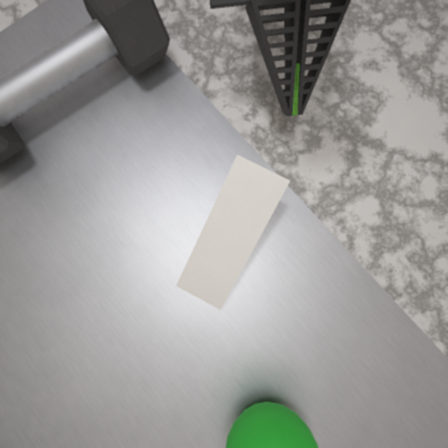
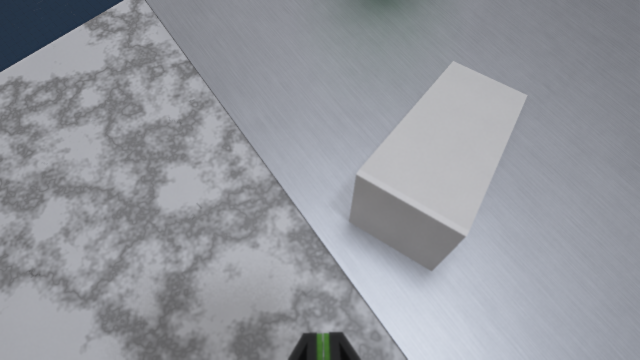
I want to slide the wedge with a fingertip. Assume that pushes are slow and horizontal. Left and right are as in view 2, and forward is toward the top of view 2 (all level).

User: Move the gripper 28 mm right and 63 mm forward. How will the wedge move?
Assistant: It slides, and turns clockwise by about 10° (seen from above).

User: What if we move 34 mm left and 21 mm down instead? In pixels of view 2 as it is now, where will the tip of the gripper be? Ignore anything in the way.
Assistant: (218, 351)

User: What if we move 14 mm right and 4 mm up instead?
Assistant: (377, 345)
